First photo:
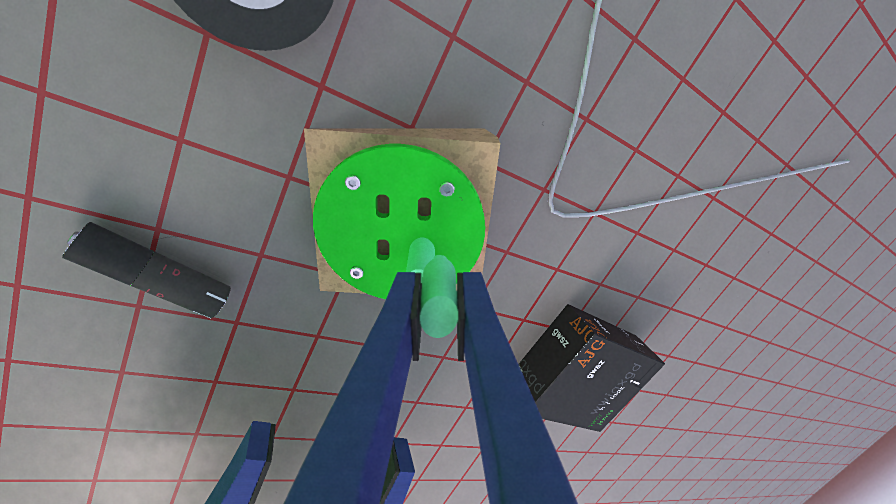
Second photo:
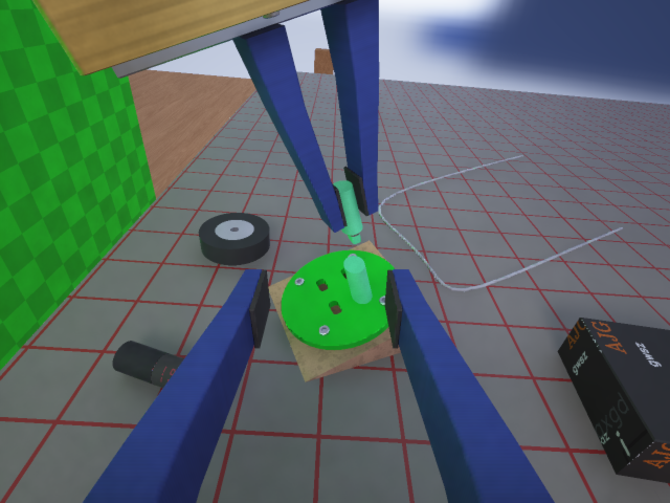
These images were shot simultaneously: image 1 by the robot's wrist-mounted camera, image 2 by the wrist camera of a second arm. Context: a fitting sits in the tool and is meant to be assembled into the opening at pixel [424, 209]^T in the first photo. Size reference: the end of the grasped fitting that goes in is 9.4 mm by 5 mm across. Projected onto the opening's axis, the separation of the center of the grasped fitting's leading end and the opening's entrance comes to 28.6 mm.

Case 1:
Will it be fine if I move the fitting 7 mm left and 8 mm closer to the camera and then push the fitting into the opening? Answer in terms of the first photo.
No. Tilt the fitting's tail end 6 degrees farther from the camera, pivoting on its tip. Roll it 3 degrees counterclockwise, as seen from its tail end. Then make that move, and push it straight in.

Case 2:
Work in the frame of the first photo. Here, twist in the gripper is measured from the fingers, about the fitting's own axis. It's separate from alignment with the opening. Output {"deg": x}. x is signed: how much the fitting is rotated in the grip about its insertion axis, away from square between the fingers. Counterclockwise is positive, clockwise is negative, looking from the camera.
{"deg": -8}

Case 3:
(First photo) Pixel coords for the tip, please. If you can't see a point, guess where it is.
(438, 267)

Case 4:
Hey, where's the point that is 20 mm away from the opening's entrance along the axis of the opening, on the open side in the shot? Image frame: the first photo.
(421, 232)

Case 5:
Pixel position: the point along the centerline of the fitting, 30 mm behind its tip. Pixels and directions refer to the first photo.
(439, 316)

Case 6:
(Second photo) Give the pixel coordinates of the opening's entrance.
(347, 273)

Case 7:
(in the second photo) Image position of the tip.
(354, 239)

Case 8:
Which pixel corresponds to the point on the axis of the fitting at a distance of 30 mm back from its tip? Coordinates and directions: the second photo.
(341, 187)

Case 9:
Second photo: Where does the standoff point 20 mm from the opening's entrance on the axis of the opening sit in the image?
(340, 248)

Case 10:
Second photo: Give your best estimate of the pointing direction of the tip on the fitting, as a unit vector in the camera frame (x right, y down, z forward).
[0.24, 0.78, 0.57]

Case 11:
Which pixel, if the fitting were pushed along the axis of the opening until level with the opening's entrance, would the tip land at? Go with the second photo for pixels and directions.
(363, 276)

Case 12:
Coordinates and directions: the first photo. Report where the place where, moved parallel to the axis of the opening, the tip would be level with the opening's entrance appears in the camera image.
(440, 229)
